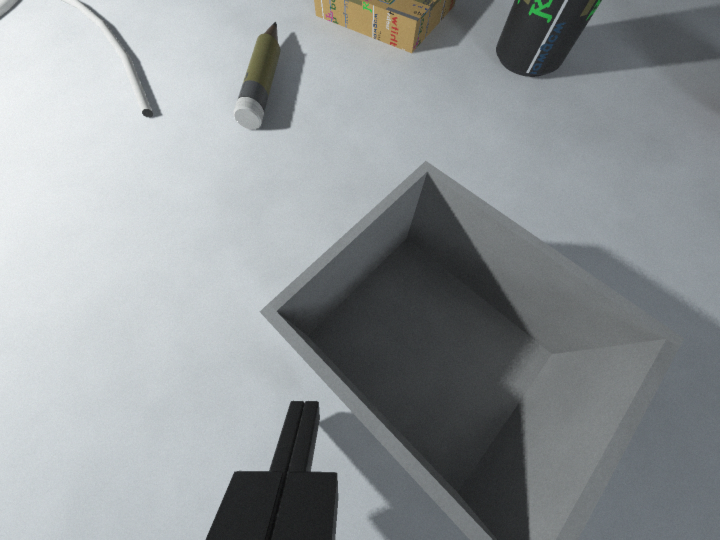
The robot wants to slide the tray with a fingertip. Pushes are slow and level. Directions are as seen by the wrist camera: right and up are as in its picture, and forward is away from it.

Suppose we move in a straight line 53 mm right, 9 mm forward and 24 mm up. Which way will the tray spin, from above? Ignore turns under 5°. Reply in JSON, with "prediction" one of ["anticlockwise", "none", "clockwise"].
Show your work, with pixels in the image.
The push goes from (305, 408) to (419, 350).
In the image, it goes mostly right.
The center of mass is at (438, 339). Projected to the push's height, it's at (431, 343).
The push's line passes through the center of mass.
Pushing right, through the center of mass, slides it with almost no turn.
Answer: {"prediction": "none"}

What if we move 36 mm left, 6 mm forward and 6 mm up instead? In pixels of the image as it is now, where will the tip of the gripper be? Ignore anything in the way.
(232, 389)
